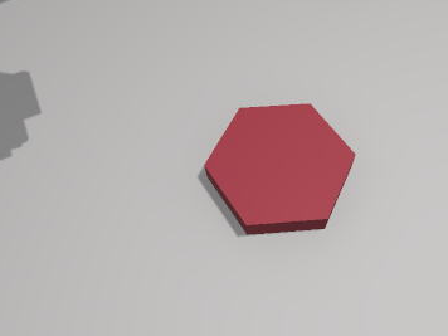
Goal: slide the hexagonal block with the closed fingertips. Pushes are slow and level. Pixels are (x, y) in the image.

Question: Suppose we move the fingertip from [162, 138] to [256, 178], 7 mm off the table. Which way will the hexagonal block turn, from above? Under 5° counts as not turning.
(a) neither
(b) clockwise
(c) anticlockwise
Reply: c
